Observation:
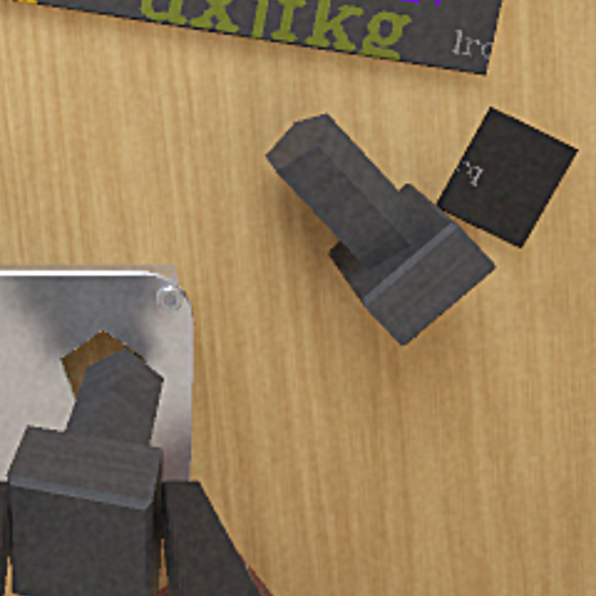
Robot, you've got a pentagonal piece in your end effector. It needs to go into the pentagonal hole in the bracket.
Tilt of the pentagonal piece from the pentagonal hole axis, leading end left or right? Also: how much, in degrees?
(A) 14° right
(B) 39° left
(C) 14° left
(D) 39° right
A
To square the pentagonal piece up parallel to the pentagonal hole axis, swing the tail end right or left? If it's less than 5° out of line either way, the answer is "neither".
Right
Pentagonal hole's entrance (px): (102, 373)
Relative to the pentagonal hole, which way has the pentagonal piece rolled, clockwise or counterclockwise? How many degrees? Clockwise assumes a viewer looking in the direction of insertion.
0°
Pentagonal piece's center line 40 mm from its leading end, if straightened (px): (137, 526)
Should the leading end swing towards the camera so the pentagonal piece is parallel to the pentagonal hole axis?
No
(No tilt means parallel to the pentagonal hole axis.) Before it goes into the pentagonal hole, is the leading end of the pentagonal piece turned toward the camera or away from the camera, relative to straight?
toward
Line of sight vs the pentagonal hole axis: 31°
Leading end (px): (125, 383)
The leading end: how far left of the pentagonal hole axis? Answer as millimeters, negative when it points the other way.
-4.7
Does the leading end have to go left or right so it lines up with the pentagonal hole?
Left
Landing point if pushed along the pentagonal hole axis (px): (124, 370)
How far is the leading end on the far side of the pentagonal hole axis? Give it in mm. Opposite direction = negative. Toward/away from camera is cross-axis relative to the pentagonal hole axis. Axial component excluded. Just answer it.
-0.4
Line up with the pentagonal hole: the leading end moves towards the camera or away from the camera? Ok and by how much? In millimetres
Away, 0.4 mm
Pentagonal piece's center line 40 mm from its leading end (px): (80, 545)
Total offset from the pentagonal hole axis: 4.7 mm
